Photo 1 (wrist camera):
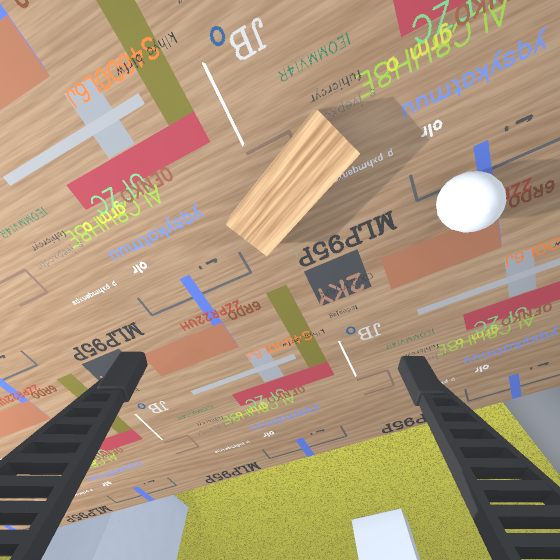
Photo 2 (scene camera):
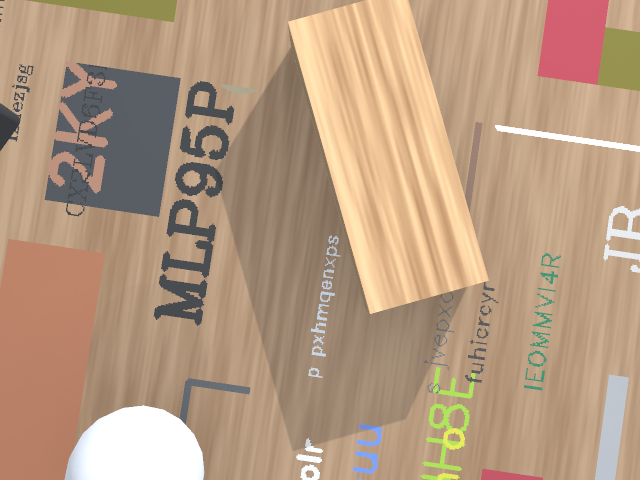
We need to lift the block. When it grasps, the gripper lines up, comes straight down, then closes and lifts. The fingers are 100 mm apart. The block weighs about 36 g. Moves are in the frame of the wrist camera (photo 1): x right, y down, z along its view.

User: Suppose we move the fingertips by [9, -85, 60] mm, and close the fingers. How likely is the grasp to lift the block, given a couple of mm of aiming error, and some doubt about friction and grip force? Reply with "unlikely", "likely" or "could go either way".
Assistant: could go either way
